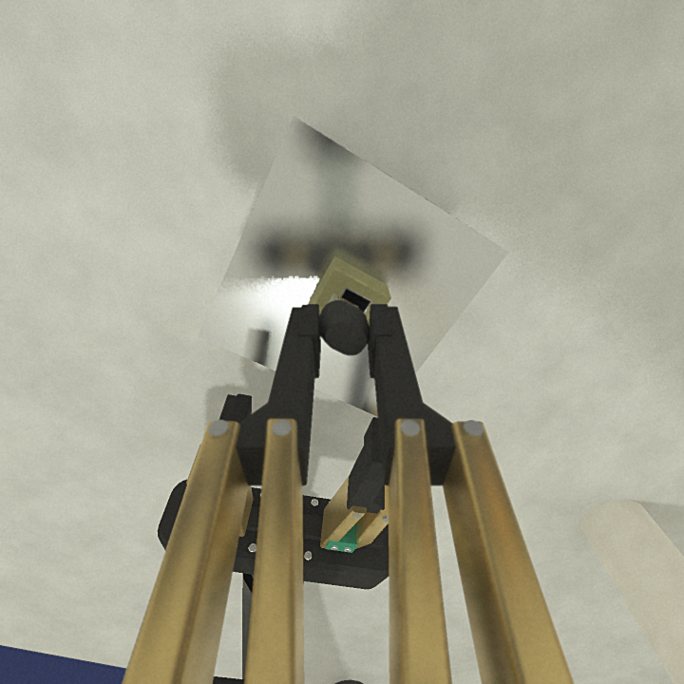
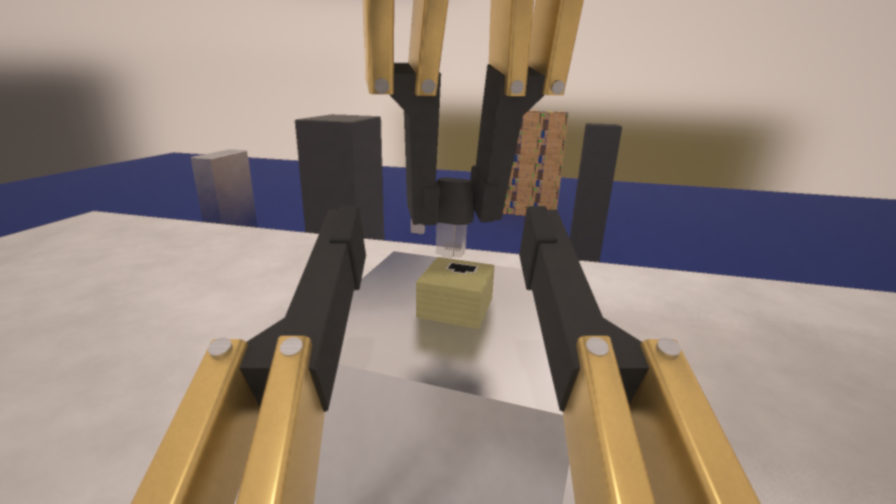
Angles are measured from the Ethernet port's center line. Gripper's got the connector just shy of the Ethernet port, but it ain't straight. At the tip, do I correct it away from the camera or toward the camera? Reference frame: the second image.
Away

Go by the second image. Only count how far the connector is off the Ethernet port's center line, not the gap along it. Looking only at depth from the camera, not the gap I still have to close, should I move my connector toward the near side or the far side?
Toward the far side.

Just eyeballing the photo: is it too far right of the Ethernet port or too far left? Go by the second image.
It's too far left.

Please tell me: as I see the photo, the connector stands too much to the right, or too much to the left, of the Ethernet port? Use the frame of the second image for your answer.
Too much to the left
